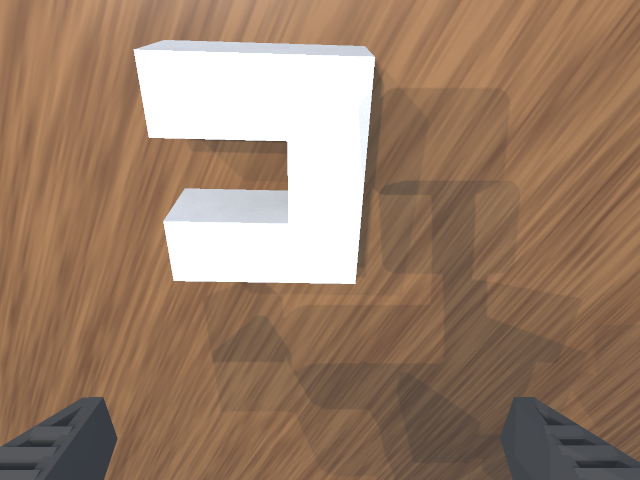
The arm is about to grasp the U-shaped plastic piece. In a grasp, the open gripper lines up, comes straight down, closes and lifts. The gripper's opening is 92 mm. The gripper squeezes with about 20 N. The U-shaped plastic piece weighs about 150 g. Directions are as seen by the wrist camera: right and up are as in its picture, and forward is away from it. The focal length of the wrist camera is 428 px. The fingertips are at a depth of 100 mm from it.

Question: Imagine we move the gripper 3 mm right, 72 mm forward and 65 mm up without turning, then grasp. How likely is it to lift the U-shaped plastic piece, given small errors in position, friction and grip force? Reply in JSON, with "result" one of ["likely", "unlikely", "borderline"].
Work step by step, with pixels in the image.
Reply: Open fingertips: (207, 180) and (436, 182)
Their height above the table: 18 mm
Way in: clear.
The fingers overlap it by 14 mm from their tips.
Width at the pads: 27 mm
Once gripped, the pads press on it head-on.
Weight: about 150 g
Center of mass: (275, 168), 20 mm horizontally from the middle of where it's gripped
The pads can hold that.
Answer: {"result": "likely"}
